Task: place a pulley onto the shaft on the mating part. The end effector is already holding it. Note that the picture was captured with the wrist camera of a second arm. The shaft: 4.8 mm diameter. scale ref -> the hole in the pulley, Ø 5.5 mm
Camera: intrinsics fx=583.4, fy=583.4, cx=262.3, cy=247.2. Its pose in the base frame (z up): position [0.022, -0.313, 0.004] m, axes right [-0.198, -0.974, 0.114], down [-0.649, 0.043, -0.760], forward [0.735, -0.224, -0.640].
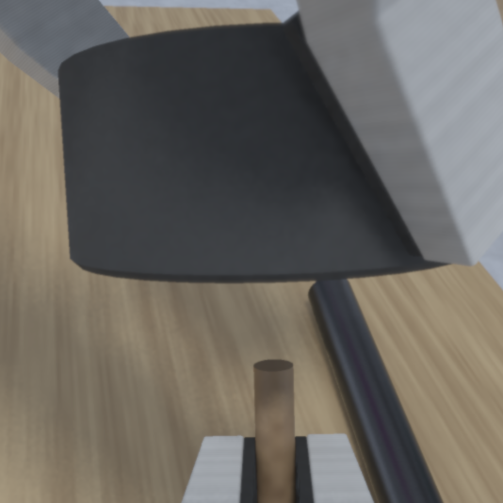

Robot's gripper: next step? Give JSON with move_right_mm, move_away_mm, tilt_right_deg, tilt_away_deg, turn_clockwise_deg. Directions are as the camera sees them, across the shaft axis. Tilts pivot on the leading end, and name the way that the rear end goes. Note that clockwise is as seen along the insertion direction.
{"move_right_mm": -0.2, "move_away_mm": -0.3, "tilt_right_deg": 0, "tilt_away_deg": 0, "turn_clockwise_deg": 0}
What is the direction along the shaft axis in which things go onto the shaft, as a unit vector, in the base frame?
[-0.57, -0.01, -0.82]
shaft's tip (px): (273, 365)
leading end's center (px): (272, 252)
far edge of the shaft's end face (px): (273, 359)
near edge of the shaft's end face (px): (273, 371)
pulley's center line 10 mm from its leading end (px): (269, 166)
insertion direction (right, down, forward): [0.03, 0.99, 0.11]
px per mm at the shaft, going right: 8.4
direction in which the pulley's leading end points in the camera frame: [0.03, 0.99, 0.10]
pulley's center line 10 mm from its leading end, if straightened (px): (270, 166)
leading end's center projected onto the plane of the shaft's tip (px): (274, 364)
